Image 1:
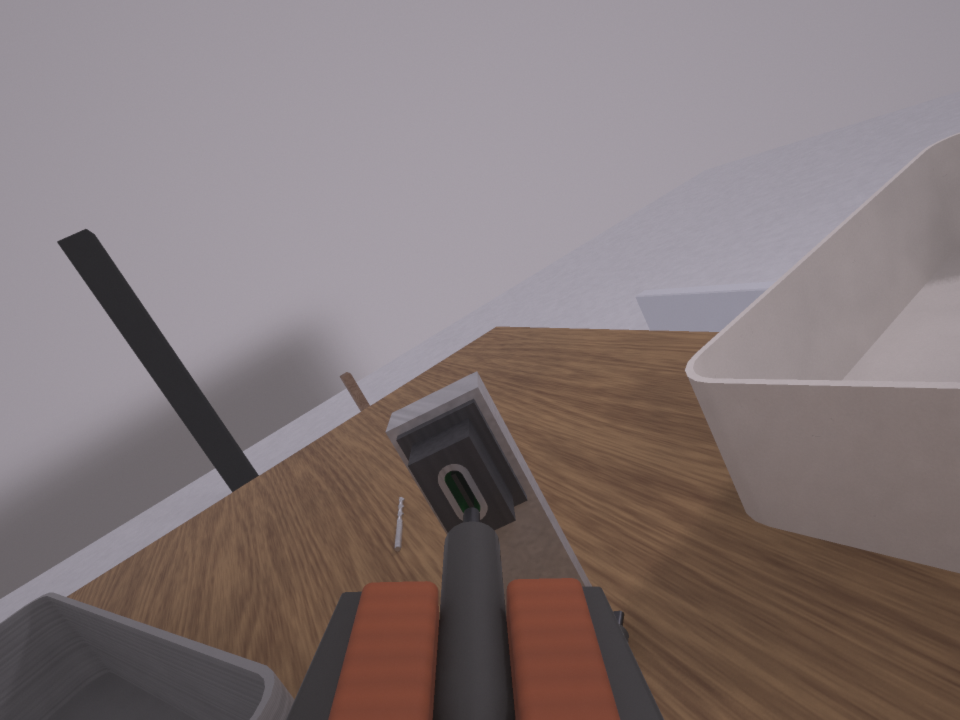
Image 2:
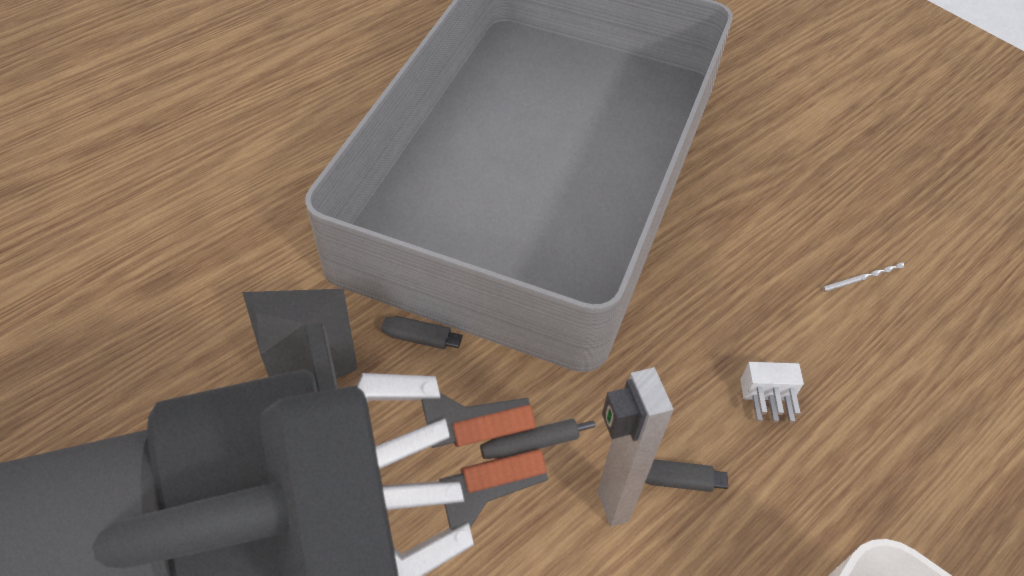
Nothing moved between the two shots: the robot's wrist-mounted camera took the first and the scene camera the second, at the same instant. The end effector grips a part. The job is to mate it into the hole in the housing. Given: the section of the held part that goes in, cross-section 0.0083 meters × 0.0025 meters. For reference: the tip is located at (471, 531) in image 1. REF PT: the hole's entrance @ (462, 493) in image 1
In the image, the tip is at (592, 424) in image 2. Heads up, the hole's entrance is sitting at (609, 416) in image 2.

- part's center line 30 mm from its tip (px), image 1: (473, 691)
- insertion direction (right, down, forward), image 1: [-0.03, -0.27, 0.96]
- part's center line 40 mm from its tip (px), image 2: (487, 450)
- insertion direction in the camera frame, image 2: [0.96, -0.21, 0.19]
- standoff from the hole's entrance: 6 mm
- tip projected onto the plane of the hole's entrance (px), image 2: (608, 420)
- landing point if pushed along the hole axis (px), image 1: (471, 510)
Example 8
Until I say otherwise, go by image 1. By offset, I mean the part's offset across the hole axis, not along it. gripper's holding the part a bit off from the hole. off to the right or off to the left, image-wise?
to the right
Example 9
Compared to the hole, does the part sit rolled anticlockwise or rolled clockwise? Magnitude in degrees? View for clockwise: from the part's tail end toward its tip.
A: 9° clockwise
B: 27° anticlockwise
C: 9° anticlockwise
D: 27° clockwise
D
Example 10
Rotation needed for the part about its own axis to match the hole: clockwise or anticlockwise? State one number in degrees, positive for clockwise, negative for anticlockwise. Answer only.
-27
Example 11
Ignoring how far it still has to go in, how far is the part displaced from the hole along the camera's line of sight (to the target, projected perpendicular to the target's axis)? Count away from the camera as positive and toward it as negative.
+3 mm
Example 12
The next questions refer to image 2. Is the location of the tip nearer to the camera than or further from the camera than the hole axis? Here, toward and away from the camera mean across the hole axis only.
further
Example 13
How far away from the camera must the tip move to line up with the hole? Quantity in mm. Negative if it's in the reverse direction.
-3
